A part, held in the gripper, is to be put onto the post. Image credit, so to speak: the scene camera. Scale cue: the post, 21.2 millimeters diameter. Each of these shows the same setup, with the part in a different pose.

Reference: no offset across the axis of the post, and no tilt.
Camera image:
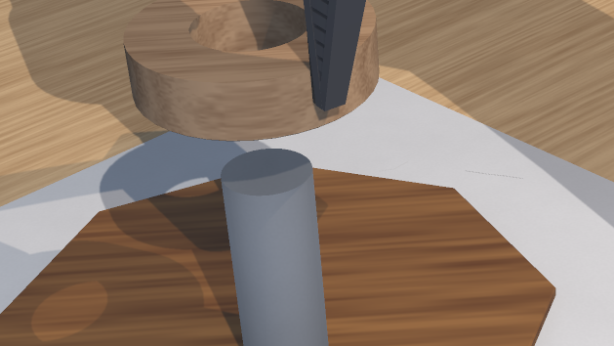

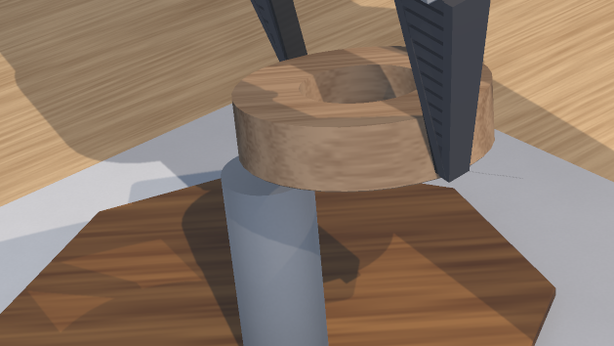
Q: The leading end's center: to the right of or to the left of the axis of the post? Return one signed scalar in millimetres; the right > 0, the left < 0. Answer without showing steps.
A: +22.5

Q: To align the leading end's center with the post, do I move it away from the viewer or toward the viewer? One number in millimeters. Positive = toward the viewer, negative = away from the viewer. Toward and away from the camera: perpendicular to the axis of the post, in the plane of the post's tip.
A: -19.8

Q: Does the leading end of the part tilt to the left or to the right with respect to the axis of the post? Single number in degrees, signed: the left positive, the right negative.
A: -0.4
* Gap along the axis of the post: 16.2 mm

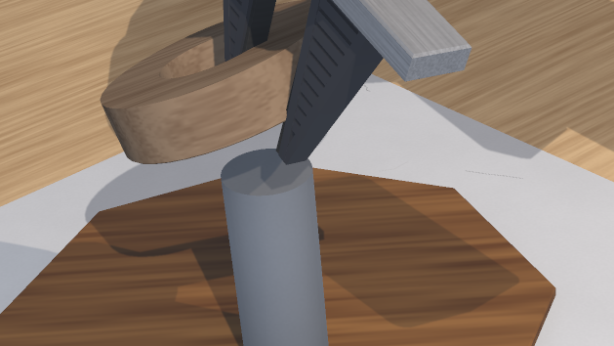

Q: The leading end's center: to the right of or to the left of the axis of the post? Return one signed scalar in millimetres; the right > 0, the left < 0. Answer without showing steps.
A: -4.7

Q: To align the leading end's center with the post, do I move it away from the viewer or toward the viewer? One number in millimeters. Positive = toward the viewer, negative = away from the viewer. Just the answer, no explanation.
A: +1.7

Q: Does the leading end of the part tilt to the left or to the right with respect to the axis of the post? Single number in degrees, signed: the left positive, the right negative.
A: -16.2
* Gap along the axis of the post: 16.6 mm

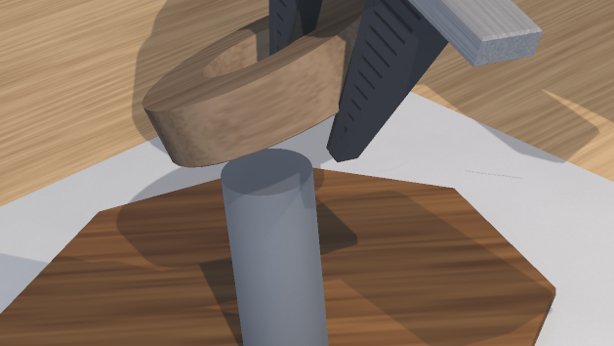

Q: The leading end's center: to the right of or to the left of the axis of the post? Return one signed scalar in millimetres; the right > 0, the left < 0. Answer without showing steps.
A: +5.7

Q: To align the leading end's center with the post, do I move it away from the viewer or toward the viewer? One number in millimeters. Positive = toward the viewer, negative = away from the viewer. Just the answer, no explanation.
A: -10.5

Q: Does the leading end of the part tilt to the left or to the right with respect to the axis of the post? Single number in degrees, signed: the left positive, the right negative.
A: -19.8
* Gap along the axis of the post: 22.6 mm

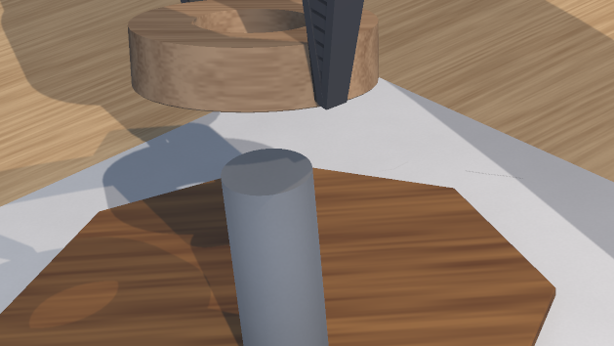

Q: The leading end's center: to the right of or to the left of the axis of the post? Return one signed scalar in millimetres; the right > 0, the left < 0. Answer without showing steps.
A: -0.1

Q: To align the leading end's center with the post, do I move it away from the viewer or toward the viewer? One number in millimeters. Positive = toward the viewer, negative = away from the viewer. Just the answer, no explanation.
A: +1.2

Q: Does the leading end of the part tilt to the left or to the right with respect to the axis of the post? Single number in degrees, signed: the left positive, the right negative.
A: +4.4
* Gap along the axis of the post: 22.7 mm

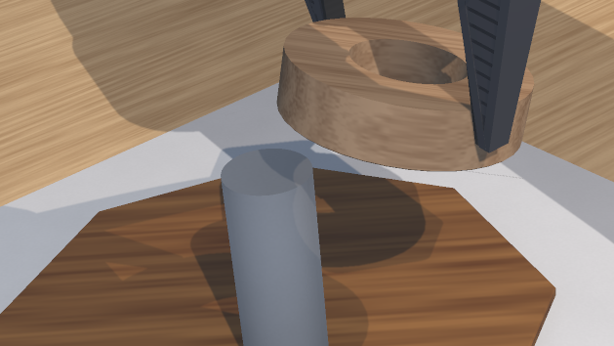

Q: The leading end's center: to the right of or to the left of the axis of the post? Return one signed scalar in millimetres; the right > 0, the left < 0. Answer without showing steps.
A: +30.8

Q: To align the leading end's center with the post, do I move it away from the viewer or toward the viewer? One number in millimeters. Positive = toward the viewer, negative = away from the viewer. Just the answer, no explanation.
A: -8.3

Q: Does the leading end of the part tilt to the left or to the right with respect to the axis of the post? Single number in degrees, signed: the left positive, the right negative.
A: +11.8
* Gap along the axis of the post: 15.6 mm

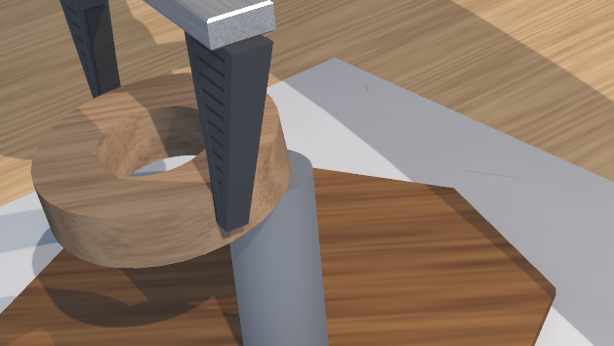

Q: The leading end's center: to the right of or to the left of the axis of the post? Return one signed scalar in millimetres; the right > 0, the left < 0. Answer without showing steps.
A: -21.9

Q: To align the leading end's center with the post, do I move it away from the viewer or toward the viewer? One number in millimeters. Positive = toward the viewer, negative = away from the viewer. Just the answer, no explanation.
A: -9.4

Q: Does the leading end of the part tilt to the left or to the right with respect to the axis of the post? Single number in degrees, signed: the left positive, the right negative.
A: -6.7
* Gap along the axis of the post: 3.9 mm

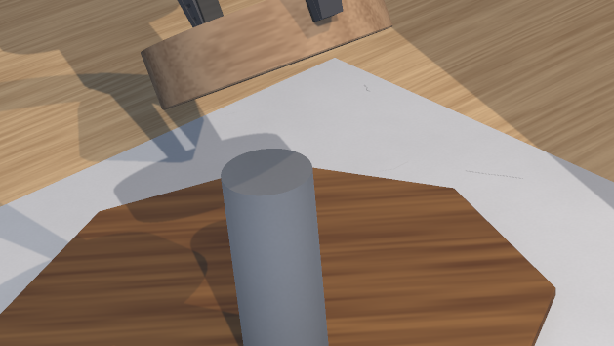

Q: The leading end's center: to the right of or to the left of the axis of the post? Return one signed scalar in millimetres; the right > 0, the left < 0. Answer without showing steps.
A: +5.1

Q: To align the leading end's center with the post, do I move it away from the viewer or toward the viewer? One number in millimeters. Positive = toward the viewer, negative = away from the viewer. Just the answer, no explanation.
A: +2.6

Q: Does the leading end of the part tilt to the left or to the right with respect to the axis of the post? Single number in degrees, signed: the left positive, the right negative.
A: -14.3
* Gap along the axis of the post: 24.4 mm
